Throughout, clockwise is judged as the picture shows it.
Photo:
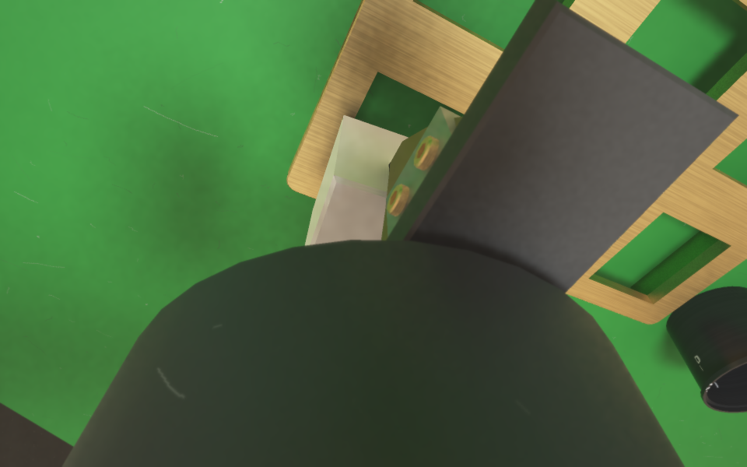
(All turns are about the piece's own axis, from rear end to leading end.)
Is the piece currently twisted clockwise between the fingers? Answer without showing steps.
no
